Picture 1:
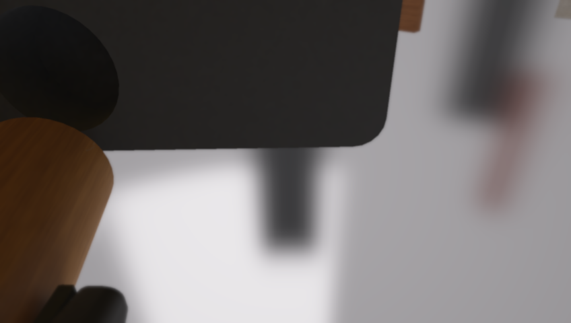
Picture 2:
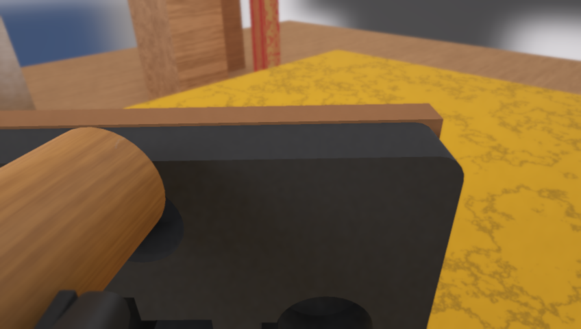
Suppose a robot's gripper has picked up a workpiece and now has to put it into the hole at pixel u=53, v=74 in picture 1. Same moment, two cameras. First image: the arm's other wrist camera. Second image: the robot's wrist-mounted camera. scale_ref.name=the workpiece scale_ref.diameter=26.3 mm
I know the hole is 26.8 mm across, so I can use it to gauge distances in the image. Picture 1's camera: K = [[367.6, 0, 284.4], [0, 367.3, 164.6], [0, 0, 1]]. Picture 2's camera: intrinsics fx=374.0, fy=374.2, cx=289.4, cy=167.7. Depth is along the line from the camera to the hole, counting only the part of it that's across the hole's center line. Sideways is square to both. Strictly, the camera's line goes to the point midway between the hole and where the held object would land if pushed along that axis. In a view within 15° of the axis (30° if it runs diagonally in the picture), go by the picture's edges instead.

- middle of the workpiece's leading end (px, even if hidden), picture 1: [50, 167]
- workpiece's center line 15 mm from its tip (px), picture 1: [20, 213]
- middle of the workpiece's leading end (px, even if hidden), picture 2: [111, 180]
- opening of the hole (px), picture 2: [132, 224]
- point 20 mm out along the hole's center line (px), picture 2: [97, 283]
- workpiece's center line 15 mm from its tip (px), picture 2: [64, 220]
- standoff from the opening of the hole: 7.9 mm
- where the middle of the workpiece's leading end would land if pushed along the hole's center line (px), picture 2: [125, 163]
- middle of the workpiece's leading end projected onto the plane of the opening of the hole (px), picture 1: [69, 150]
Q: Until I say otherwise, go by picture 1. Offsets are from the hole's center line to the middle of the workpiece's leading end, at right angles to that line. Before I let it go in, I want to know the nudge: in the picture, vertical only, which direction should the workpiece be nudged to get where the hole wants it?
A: Up
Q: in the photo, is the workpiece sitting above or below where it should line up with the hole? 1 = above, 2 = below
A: 2
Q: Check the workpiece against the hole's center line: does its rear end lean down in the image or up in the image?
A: down
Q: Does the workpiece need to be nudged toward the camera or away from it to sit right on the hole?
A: Toward it
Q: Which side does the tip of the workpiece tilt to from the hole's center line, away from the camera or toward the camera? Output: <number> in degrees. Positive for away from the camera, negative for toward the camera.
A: 6
